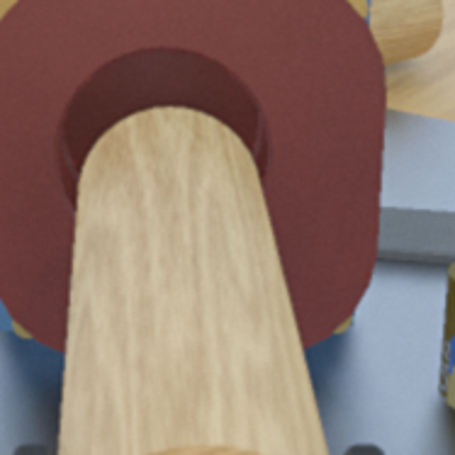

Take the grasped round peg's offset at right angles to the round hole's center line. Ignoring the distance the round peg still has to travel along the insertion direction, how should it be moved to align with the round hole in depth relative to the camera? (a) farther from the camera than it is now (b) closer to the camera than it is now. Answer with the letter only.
b

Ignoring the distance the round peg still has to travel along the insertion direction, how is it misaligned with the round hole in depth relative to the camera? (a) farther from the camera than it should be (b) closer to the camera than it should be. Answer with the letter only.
a
